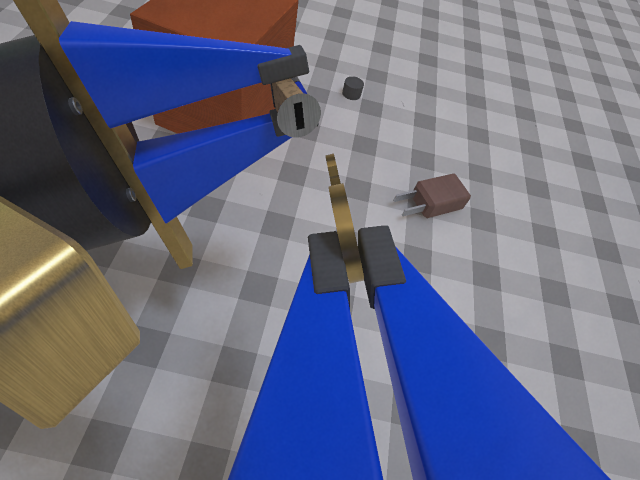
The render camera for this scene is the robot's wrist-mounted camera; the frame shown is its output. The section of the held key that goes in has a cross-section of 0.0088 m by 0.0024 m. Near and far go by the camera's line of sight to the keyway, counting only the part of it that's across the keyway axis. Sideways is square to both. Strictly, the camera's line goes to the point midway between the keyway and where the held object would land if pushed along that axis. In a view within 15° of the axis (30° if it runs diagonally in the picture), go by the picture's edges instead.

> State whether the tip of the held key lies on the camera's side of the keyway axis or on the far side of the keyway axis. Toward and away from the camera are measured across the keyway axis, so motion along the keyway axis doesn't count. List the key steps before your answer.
Leading end at (330, 158), keyway at (299, 116)
Gap along the axis ≈ 25.2 mm
Pushed straight in, it lands at (301, 119)
Its miss has a component of 3.6 px away from the camera
Scale that way ≈ 2.76 px/mm
Offset = 3.6 / 2.76 = 1.3 mm
Final answer: far side
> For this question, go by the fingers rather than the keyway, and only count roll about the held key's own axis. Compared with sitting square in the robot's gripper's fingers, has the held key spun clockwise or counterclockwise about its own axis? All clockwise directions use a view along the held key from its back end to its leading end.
counterclockwise
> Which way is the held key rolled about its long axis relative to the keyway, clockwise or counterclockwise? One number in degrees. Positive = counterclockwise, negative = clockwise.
8
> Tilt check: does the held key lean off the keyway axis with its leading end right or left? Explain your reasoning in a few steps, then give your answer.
Leading end at (330, 158)
30 mm back along its center line: (346, 233)
If it were straight, that would be at (378, 223)
The difference has a component of 31.9 px left
At about 4.39 px/mm, that's 31.9 / 4.39 = 7.3 mm
Its back end leans asin(7.3 / 30) = 14° that way, so its leading end points right
Final answer: right
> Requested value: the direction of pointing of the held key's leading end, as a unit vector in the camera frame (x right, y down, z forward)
[-0.11, -0.71, 0.69]
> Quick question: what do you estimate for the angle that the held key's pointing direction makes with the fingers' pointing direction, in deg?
0°
